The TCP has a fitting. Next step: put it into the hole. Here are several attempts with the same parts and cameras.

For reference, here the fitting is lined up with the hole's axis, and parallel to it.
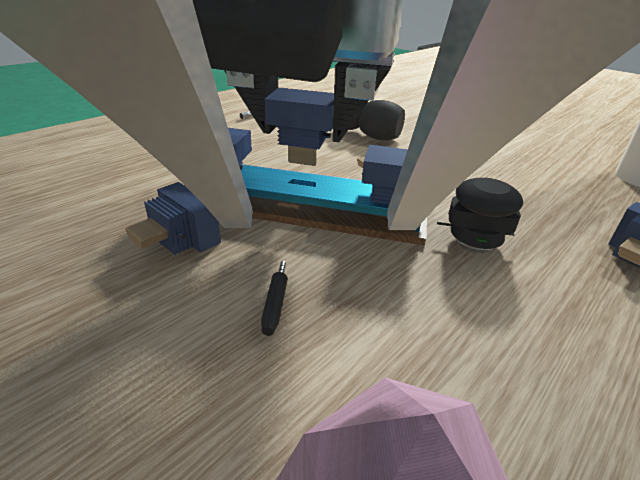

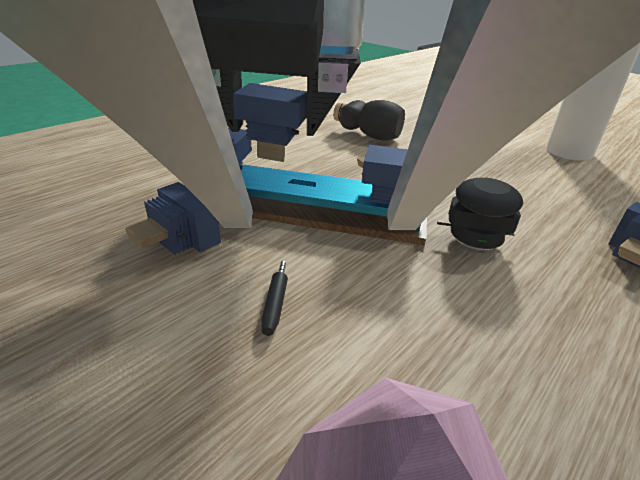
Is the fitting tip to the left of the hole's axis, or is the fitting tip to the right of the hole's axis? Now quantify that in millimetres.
21.4 mm left
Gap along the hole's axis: 15.5 mm

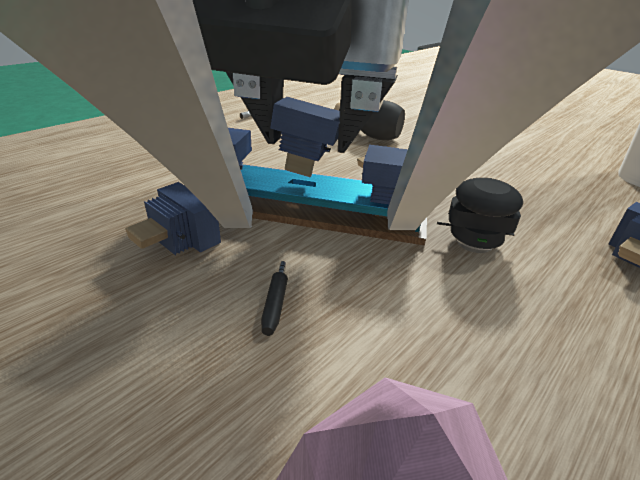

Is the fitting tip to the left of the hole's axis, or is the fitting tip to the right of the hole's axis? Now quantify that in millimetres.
3.0 mm left
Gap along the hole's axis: 7.6 mm

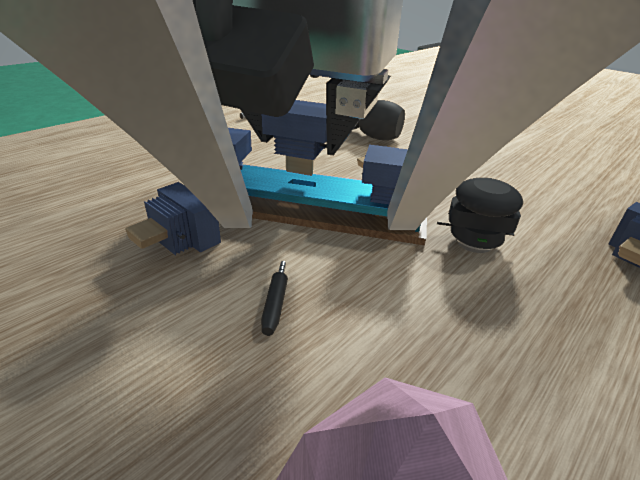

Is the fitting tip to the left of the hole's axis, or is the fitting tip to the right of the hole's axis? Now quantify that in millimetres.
1.7 mm left
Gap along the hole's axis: 8.6 mm

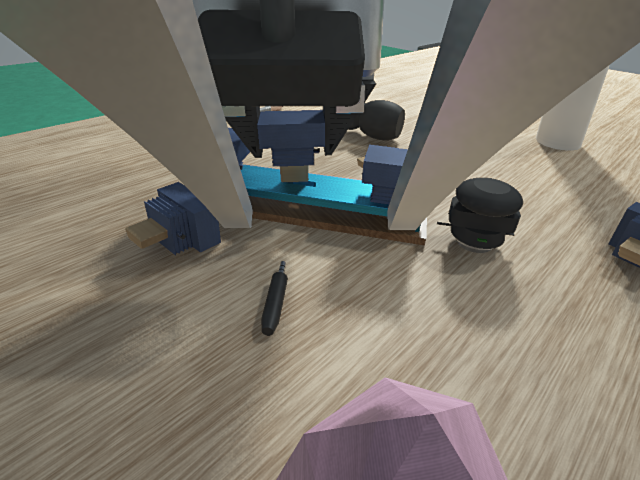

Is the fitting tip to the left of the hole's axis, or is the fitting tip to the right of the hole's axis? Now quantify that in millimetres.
5.7 mm left
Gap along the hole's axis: 1.4 mm

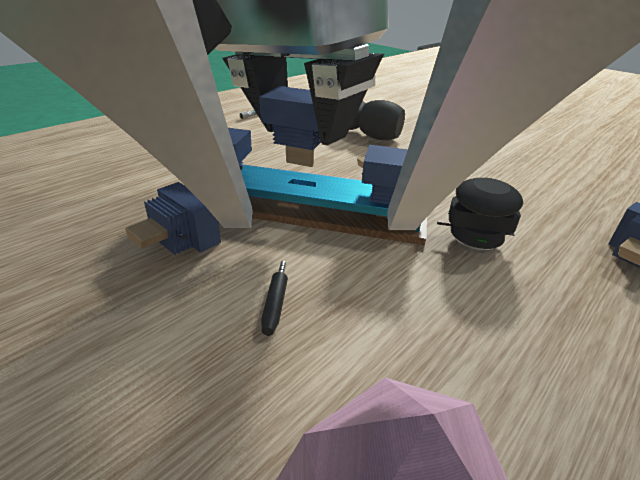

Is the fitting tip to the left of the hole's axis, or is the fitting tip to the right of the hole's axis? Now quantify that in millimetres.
1.4 mm left
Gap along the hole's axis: 17.3 mm

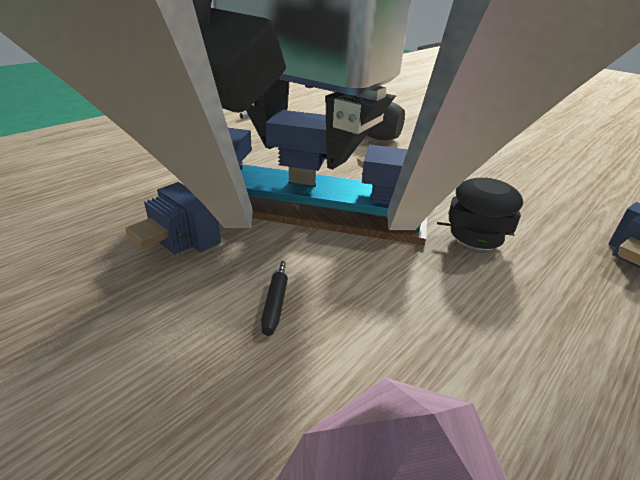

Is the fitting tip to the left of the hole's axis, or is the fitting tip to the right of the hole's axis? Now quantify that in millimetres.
0.0 mm
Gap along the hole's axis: 0.7 mm

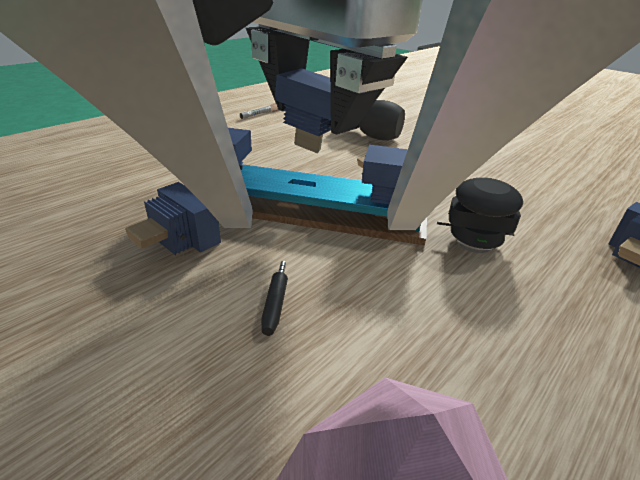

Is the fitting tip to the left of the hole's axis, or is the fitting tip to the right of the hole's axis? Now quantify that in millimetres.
3.2 mm right
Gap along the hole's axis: 24.6 mm
